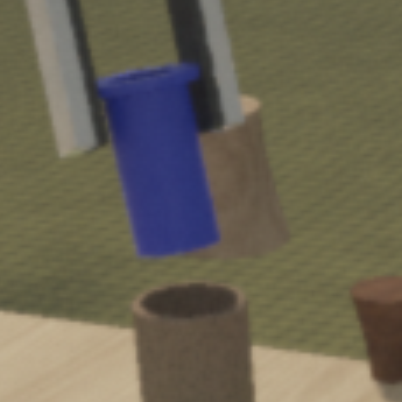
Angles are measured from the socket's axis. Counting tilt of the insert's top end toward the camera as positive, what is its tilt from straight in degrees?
-10°
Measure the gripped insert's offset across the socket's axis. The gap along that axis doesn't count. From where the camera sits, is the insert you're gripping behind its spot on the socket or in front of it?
Behind
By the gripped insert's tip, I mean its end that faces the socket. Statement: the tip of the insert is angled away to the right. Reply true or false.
true
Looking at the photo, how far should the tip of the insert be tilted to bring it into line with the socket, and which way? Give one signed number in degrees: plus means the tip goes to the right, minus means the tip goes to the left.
-7°
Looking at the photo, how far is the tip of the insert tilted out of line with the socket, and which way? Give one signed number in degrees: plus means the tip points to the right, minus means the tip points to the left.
7°
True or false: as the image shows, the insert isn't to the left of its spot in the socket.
False
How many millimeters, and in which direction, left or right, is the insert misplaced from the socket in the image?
1 mm, left
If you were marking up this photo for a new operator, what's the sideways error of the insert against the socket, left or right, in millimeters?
Left, 1 mm
